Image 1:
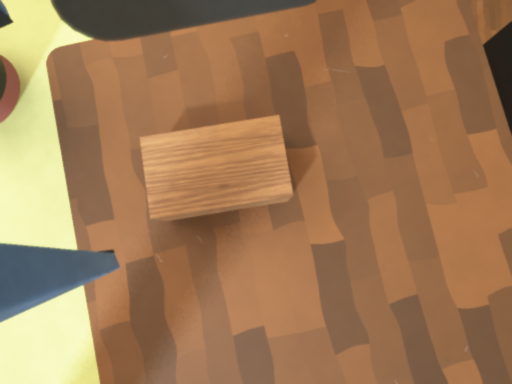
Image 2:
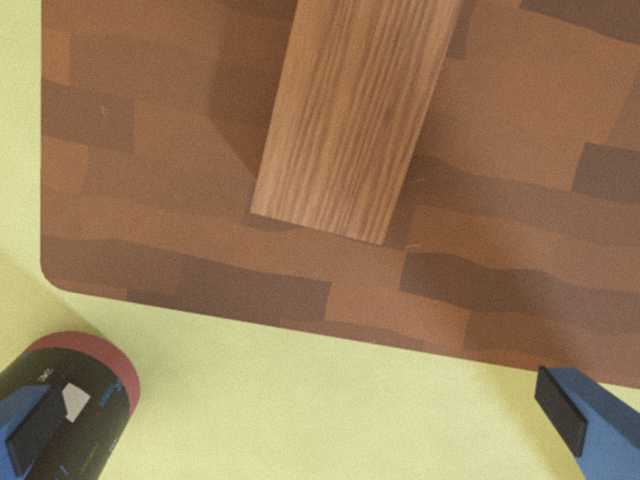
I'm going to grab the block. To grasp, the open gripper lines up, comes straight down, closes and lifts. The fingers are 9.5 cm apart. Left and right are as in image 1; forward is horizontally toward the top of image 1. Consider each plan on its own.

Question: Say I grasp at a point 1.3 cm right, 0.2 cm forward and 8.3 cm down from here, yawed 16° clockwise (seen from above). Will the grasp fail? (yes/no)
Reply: yes

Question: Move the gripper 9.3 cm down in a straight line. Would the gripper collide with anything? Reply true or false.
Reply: false

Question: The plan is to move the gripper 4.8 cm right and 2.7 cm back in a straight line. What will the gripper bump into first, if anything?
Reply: Nothing
